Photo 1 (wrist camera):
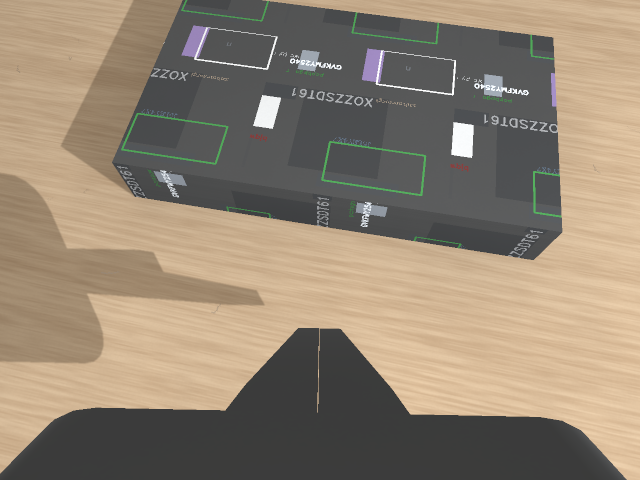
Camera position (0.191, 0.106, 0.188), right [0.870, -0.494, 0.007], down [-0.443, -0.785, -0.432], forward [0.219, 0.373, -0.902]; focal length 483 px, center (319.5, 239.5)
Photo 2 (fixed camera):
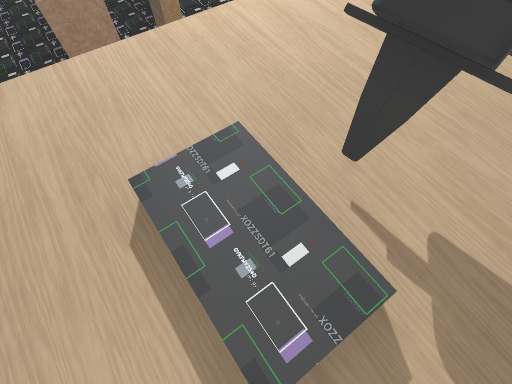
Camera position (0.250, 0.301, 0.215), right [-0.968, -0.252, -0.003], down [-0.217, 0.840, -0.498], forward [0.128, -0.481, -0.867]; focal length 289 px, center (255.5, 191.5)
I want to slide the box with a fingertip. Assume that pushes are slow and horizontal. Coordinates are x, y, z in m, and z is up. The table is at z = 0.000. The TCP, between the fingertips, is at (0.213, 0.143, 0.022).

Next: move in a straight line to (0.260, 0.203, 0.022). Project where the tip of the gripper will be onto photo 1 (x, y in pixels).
(346, 154)

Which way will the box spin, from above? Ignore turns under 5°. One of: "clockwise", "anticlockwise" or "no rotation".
no rotation

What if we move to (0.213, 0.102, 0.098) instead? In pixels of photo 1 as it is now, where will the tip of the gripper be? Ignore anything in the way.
(436, 422)
